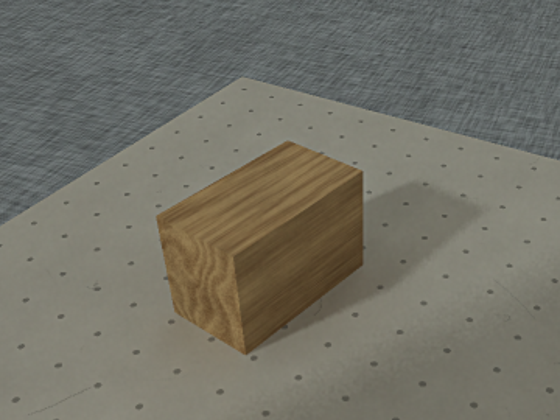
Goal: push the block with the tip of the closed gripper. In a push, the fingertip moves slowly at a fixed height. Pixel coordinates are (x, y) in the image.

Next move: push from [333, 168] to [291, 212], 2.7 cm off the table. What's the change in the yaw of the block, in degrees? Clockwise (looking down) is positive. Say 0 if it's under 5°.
0
